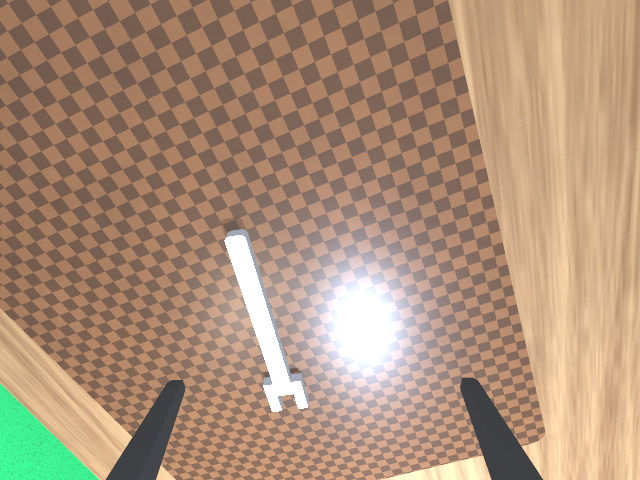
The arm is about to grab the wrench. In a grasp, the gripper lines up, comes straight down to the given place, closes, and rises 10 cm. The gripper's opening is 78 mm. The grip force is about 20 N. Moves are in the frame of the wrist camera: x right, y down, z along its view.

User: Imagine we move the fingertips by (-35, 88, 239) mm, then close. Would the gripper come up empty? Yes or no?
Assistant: No

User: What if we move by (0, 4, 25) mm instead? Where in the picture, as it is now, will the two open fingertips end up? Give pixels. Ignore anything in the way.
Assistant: (209, 370) and (434, 368)

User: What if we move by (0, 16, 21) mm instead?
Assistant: (205, 410) and (438, 408)

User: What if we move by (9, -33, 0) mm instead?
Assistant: (215, 267) and (492, 264)
